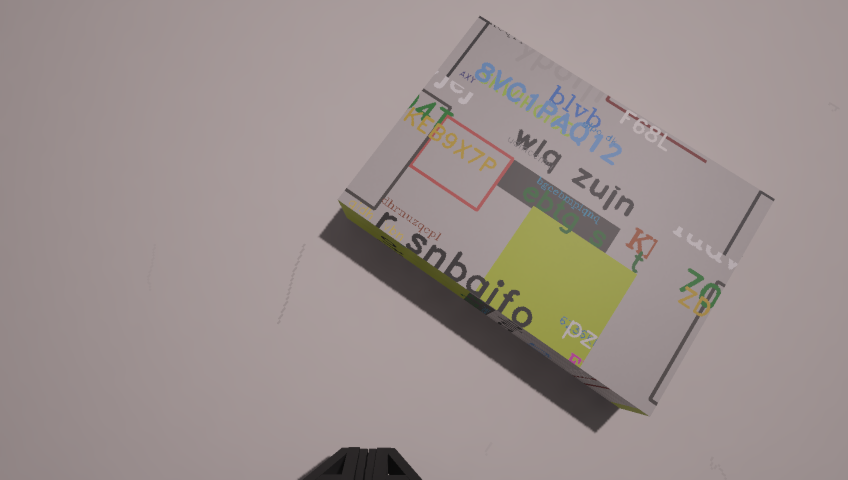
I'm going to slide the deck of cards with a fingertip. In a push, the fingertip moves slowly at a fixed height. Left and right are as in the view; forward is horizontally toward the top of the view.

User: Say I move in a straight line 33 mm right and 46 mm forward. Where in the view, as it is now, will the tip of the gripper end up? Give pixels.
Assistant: (505, 262)

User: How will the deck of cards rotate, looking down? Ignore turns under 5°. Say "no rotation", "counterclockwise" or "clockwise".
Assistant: no rotation
